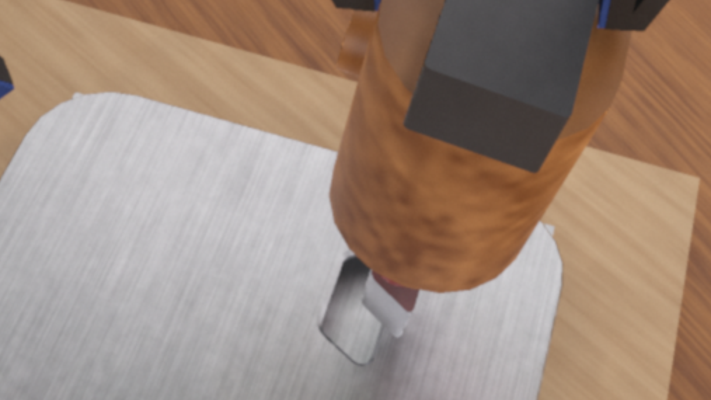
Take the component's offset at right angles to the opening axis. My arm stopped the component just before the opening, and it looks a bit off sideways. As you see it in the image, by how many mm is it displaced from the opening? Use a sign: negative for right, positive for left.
-5 mm

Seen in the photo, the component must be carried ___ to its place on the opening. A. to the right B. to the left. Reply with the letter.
B

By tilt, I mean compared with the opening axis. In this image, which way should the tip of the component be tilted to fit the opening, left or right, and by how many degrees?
Right, 6 degrees

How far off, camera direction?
1 mm too close to the camera.

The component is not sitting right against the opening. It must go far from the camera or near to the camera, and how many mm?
Far from the camera, by 1 mm.
